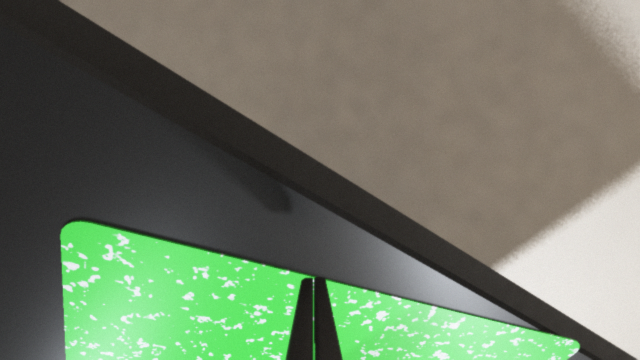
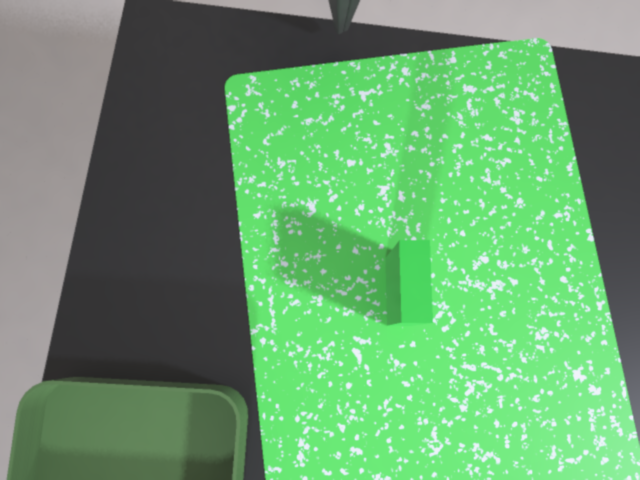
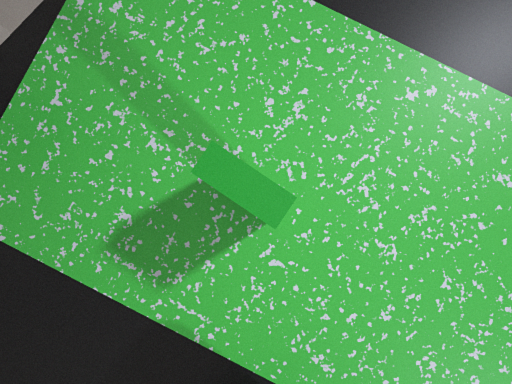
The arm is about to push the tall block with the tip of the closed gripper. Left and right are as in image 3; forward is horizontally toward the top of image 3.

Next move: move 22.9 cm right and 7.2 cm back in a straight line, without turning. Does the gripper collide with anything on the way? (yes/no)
yes
